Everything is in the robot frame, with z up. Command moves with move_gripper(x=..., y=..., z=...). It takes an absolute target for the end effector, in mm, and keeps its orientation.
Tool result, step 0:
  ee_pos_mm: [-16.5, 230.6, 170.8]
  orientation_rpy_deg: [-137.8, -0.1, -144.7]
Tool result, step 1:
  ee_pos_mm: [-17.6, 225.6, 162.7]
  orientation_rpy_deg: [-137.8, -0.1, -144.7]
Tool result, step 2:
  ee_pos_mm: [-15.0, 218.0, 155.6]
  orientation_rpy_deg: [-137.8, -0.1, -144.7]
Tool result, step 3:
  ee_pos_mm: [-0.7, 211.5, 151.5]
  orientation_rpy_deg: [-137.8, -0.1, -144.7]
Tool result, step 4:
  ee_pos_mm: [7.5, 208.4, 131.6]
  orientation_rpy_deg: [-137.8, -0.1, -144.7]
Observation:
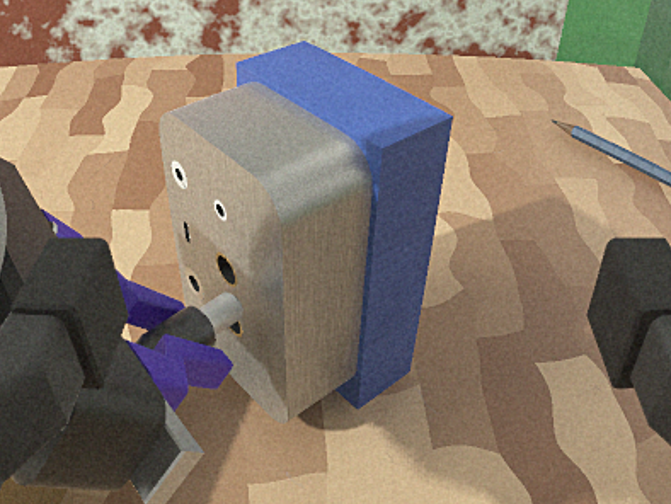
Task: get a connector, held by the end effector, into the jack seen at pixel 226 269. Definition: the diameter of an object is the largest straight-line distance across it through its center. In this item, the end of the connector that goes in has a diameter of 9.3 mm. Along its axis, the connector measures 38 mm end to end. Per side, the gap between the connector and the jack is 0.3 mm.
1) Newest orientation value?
[-137.8, -0.1, -144.7]
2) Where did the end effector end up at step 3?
[-0.7, 211.5, 151.5]
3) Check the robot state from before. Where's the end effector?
[7.5, 208.4, 131.6]
